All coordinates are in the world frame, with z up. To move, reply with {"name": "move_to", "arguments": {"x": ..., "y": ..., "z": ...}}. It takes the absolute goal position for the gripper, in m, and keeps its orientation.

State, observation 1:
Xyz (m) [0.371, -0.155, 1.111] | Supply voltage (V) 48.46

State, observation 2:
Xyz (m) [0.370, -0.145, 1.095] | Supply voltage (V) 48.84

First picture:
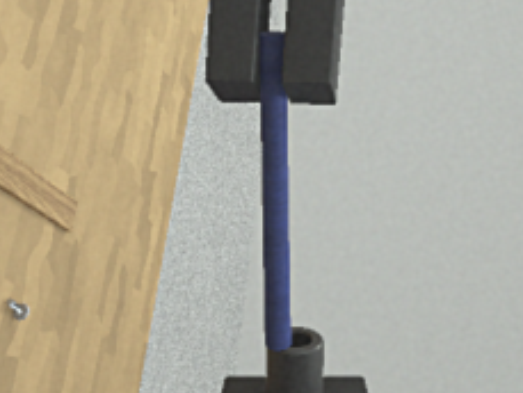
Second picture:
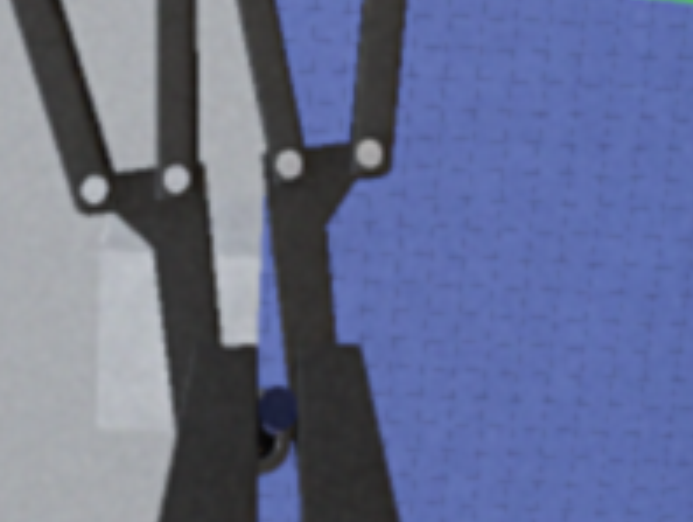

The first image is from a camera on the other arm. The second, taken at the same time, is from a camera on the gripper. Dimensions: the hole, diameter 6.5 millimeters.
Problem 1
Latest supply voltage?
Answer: 48.84 V
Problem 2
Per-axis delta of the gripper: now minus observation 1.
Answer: [-0.001, 0.010, -0.016]
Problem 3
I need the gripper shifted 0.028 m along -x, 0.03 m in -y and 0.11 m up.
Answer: {"name": "move_to", "arguments": {"x": 0.342, "y": -0.175, "z": 1.205}}
